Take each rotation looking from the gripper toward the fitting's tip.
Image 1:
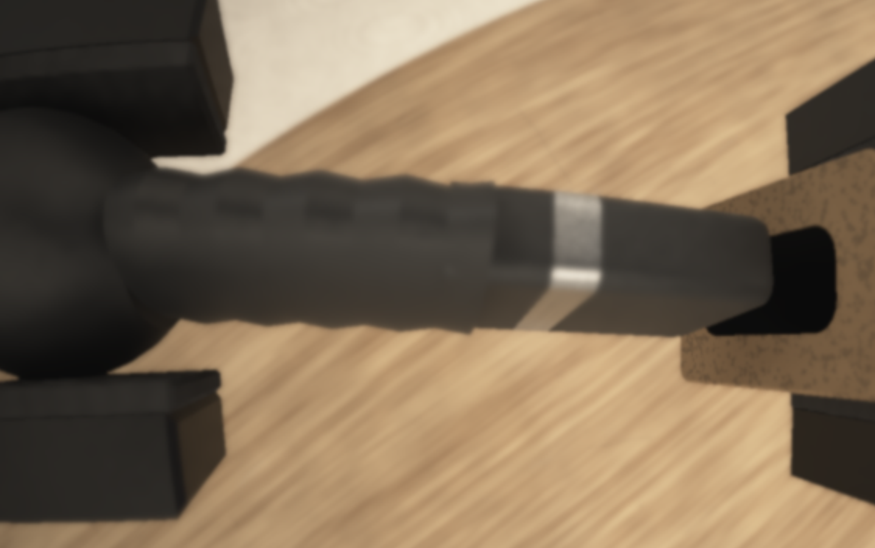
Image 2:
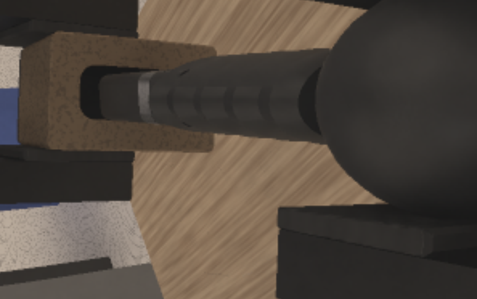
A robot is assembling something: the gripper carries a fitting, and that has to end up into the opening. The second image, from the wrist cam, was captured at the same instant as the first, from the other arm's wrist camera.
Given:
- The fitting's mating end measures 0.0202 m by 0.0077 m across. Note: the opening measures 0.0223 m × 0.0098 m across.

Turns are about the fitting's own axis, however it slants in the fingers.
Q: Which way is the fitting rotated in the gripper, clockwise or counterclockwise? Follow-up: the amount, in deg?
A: 9.0° counterclockwise
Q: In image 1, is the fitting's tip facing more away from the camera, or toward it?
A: Away
